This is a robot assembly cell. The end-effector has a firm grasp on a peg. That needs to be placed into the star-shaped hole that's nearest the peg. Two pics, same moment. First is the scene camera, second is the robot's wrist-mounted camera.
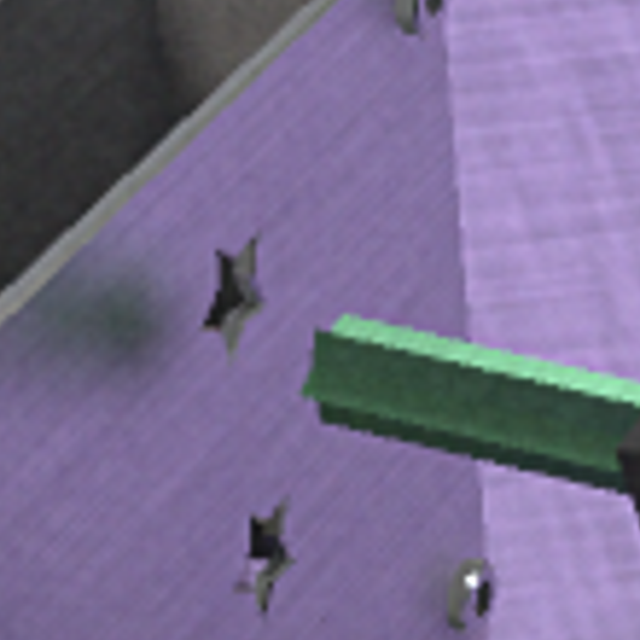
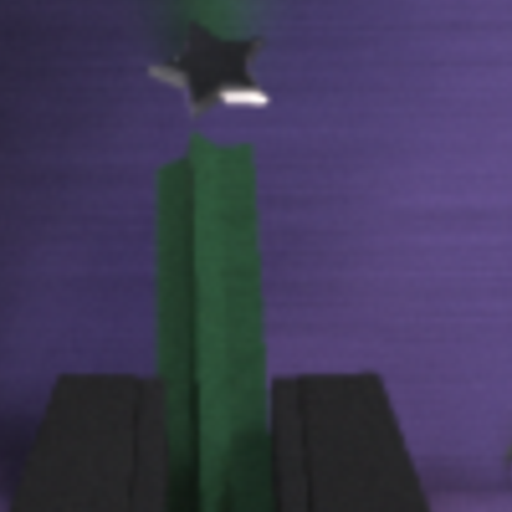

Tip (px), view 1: (324, 366)
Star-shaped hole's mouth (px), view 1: (235, 296)
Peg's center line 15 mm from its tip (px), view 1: (500, 408)
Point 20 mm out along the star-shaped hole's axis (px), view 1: (466, 345)
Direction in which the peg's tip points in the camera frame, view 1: [-0.93, -0.26, 0.26]
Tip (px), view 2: (209, 168)
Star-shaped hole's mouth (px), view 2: (212, 70)
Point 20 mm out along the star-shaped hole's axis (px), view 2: (213, 224)
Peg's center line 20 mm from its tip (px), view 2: (215, 340)
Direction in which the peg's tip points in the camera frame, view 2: [-0.02, -0.64, 0.77]
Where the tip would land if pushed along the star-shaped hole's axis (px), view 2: (209, 112)
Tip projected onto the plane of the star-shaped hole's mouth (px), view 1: (239, 348)
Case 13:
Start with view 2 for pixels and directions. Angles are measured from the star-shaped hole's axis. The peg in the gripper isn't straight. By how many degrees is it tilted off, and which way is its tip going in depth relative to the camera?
2.0°, tip toward the camera
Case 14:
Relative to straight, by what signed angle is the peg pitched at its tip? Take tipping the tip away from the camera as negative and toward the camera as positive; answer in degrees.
+2.0°
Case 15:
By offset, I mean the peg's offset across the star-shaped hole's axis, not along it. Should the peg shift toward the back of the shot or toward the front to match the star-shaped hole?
Toward the front
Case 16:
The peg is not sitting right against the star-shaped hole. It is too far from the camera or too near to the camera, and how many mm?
Too far from the camera, by 4.5 mm.
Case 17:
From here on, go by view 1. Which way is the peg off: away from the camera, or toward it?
away
